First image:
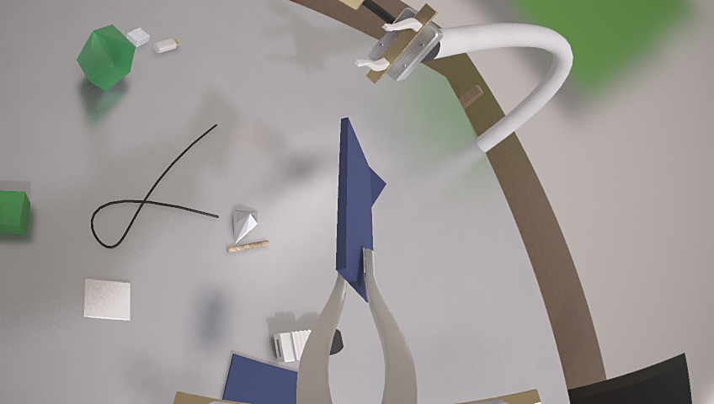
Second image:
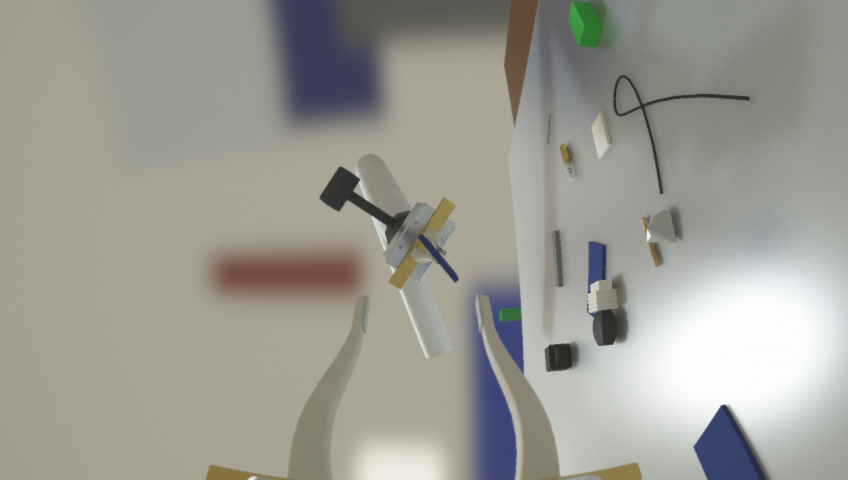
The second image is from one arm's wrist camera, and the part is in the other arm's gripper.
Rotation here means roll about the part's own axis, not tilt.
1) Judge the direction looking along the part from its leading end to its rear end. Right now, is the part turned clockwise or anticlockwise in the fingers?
Clockwise
